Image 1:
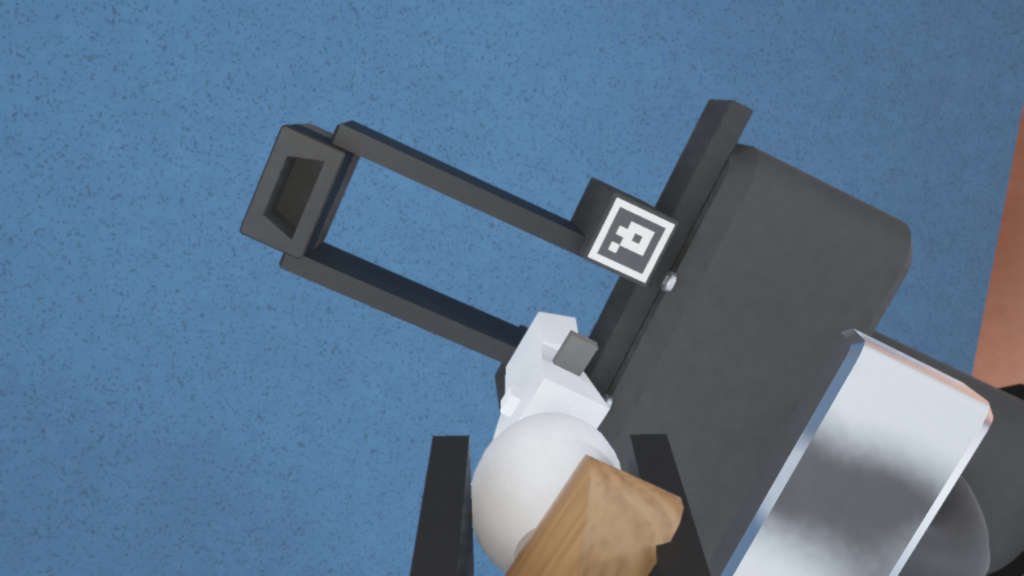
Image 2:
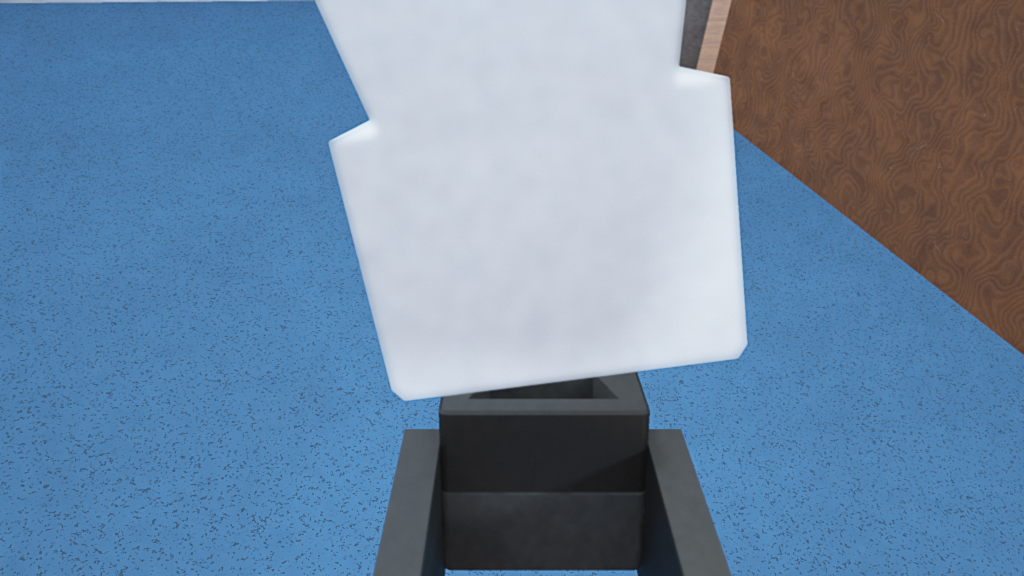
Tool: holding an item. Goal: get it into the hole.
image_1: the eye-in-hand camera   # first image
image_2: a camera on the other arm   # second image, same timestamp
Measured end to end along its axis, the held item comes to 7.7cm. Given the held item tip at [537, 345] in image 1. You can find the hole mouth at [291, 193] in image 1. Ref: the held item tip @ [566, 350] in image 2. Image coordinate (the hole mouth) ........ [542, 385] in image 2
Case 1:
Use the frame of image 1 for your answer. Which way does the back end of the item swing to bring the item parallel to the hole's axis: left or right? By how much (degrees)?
right, 1°

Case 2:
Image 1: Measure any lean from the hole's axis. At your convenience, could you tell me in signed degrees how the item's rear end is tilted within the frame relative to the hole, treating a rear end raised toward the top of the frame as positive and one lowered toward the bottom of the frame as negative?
-10°

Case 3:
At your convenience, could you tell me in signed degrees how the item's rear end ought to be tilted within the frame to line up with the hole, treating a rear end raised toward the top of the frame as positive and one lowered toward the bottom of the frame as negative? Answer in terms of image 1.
+10°

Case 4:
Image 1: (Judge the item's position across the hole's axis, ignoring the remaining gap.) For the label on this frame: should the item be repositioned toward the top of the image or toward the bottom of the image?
Top

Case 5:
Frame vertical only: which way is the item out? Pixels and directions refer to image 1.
Toward the bottom

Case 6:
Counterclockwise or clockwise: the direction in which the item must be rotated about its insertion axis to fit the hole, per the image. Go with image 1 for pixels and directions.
counterclockwise

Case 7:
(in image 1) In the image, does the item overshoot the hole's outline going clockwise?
Yes.
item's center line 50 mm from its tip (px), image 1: [546, 505]
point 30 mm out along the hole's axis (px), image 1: [251, 208]
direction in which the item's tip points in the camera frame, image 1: [0.00, -0.38, 0.93]
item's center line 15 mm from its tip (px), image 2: [521, 68]
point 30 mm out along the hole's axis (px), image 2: [545, 161]
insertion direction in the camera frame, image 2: [0.00, 0.95, 0.33]
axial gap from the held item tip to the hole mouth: 3.08 cm
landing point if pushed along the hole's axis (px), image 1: [532, 308]

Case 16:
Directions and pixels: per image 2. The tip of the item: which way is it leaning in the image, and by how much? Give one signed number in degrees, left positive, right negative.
-9°

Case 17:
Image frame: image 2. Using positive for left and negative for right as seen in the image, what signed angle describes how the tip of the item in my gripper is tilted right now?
-9°
